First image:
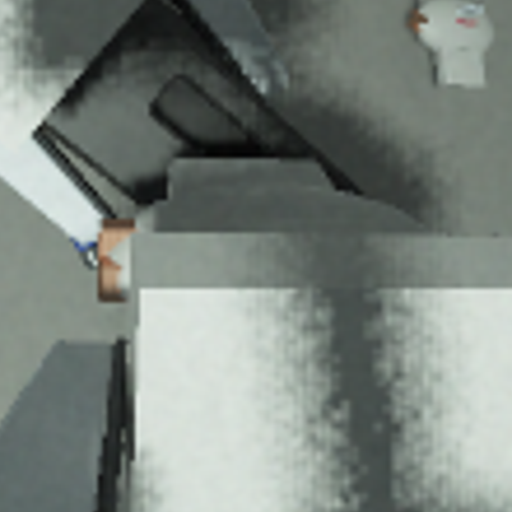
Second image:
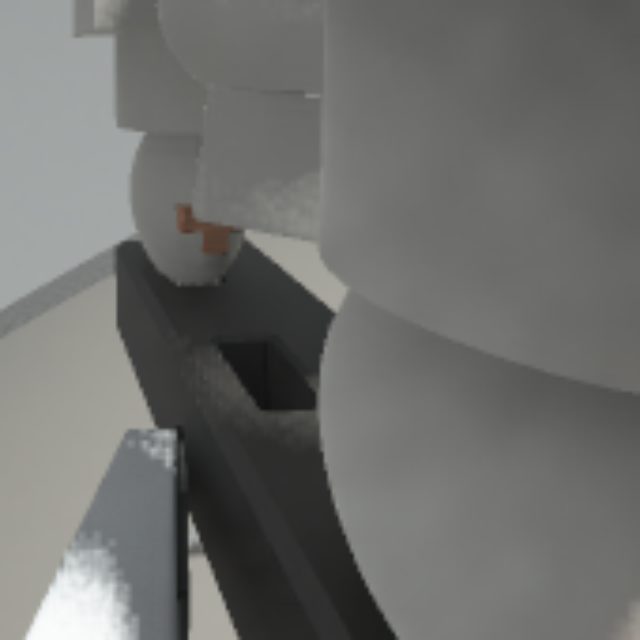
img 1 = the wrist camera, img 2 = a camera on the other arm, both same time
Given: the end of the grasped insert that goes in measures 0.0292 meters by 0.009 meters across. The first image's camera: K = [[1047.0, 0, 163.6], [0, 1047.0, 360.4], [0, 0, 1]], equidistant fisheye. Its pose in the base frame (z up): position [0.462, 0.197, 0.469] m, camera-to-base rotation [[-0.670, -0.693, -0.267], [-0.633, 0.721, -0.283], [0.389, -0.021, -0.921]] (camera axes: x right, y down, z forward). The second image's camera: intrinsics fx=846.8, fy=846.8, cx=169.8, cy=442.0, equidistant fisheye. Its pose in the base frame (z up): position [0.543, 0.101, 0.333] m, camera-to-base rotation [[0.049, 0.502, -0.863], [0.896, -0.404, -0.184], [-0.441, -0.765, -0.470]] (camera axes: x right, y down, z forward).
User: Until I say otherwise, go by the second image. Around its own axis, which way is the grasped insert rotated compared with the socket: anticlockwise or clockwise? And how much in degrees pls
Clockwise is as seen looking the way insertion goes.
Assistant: 39° anticlockwise

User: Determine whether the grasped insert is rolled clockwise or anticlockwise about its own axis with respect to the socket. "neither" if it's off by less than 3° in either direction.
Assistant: anticlockwise

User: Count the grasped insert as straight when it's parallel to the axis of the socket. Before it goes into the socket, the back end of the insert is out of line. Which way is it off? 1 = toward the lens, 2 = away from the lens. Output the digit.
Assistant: 2

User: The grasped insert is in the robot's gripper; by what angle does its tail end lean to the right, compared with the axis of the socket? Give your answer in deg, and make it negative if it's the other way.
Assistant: 7

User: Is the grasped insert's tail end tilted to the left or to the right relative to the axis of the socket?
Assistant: right

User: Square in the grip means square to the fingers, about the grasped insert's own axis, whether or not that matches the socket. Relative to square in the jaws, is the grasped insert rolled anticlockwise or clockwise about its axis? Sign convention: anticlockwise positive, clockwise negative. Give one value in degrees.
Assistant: -1

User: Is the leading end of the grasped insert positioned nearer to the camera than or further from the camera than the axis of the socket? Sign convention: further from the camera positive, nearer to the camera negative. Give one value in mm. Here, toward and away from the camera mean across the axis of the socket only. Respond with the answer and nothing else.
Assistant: 5.3

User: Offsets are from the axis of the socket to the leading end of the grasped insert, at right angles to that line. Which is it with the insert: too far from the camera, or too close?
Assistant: Too far from the camera, 5.3 mm.
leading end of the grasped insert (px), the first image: (243, 179)
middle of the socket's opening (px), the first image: (218, 138)
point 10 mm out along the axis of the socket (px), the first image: (227, 145)
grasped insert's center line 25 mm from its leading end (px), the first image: (267, 232)
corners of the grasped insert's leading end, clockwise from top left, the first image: (172, 157), (315, 160), (311, 200), (170, 199)
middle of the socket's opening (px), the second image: (267, 367)
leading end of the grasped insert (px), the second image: (282, 234)
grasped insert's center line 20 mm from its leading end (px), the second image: (301, 101)
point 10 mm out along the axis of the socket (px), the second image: (270, 303)
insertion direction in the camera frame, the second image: [0.01, 0.90, 0.44]
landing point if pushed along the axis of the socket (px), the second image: (278, 356)
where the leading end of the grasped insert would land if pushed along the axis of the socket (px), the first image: (225, 163)
